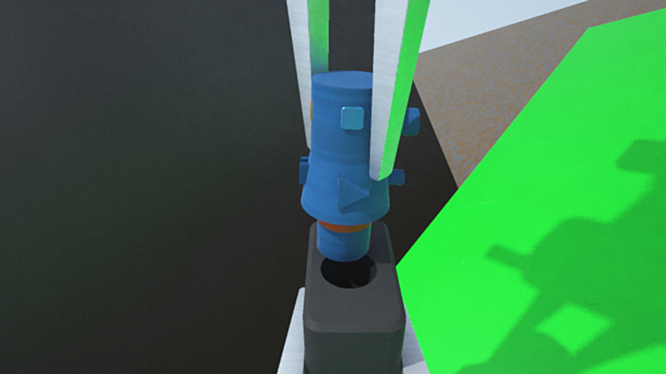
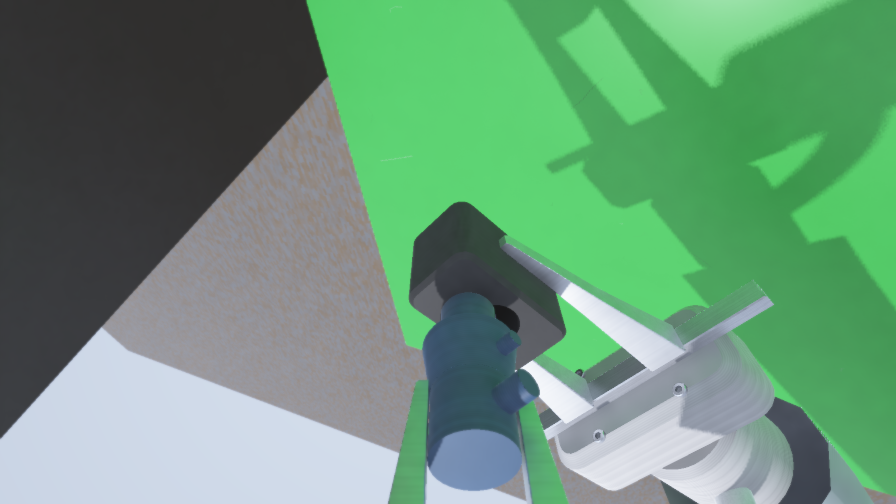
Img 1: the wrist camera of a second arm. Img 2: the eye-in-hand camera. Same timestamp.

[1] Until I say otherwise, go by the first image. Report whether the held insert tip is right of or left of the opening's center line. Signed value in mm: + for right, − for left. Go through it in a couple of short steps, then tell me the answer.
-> Tip at [342, 246], opening at [348, 268]
Gap along the axis ≈ 0.5 mm
Pushed straight in, it lands at [342, 247]
Its miss has a component of 6.3 px left
Scale that way ≈ 3.57 px/mm
Offset = 6.3 / 3.57 = 1.8 mm
So: -1.8

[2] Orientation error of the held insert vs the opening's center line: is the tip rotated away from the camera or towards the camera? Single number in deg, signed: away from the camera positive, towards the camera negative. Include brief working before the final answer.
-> Tip at [342, 246]
30 mm back along its center line: [348, 150]
If it were straight, that would be at [344, 151]
The difference has a component of 2.2 px away from the camera
At about 1.67 px/mm, that's 2.2 / 1.67 = 1.3 mm
Its tail end leans asin(1.3 / 30) = 2° that way, so its tip points towards the camera
So: -2

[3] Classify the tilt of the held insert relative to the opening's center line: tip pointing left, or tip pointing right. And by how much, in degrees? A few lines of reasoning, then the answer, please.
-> Tip at [342, 246]
30 mm back along its center line: [348, 150]
If it were straight, that would be at [344, 151]
The difference has a component of 3.7 px right
At about 3.97 px/mm, that's 3.7 / 3.97 = 0.9 mm
Its tail end leans asin(0.9 / 30) = 2° that way, so its tip points left
So: 2° left

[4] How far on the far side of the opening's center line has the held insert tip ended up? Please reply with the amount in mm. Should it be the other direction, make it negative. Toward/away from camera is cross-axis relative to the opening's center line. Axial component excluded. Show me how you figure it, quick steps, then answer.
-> The first image: tip at [342, 246], opening at [348, 268]
The second image: tip at [467, 313], opening at [493, 325]
Let g be the gap along the axis, d the offset away from the first image's camera, and s the offset to the right in the first image
s ≈ -1.8 mm
In the first image it looks 6.2 mm out along the axis: 0.74 g + 0.67 d + 0.01 s = 6.2
In the second image it looks -4.0 mm out along the axis: 0.68 g - 0.59 d - 0.44 s = -4.0
Solving: g = 0.5 mm, d = 8.7 mm
So: 8.7
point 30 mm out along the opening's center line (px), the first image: [351, 170]
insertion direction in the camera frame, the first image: [0.00, 0.86, 0.50]
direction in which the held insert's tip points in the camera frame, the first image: [-0.03, 0.88, 0.46]
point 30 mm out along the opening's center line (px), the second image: [502, 411]
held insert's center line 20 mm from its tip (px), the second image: [470, 363]
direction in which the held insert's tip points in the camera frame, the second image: [0.00, -0.52, 0.86]
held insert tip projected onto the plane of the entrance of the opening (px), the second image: [467, 312]
